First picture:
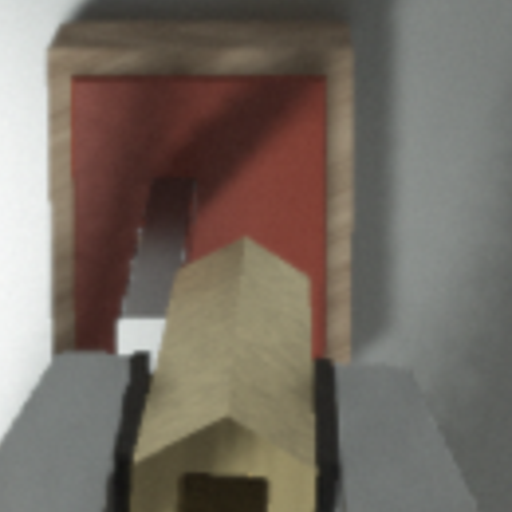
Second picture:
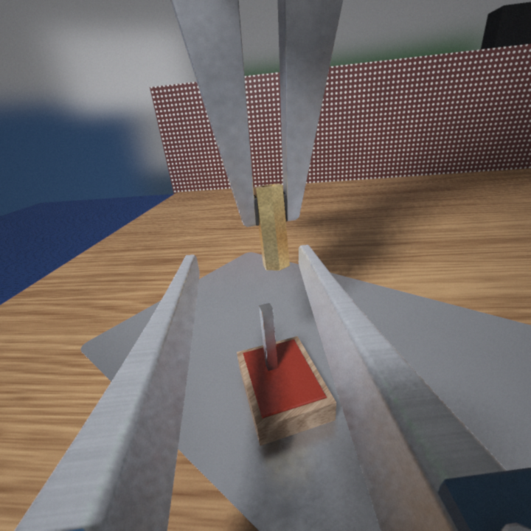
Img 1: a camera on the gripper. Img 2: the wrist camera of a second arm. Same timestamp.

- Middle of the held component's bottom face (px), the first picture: [240, 311]
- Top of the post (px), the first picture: [146, 346]
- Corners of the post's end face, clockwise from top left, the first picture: [118, 319], [174, 319], [175, 372], [119, 372]
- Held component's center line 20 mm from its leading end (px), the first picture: [233, 390]
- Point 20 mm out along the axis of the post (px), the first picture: [129, 441]
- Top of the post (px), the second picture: [265, 307]
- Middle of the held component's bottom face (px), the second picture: [276, 265]
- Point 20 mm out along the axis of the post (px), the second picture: [262, 274]
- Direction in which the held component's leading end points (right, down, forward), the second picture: [0.12, 0.93, 0.35]
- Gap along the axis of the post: 17 mm
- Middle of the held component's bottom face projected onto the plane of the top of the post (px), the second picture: [278, 291]
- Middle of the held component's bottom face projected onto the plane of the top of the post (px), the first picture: [245, 242]

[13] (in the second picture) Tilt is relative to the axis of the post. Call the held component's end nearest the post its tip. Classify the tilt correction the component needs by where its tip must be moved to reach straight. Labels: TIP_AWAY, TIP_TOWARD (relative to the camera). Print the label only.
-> TIP_AWAY

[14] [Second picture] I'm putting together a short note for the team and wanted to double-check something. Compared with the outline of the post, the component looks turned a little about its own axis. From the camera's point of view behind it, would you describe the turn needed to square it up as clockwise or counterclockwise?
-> Counterclockwise

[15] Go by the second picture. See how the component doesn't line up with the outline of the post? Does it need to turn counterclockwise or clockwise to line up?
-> counterclockwise

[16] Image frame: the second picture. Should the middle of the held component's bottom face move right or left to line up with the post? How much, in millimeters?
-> 8 mm left

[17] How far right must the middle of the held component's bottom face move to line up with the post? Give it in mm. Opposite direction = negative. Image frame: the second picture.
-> -8

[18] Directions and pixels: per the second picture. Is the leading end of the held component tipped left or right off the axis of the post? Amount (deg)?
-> 2° right

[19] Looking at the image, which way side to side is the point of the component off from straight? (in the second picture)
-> Right

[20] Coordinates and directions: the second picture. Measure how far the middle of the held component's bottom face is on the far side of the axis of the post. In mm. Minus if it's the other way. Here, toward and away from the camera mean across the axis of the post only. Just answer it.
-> +15

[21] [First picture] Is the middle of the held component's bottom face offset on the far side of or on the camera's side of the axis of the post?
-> Camera's side

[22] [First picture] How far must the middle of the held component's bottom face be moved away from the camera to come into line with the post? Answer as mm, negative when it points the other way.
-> +14
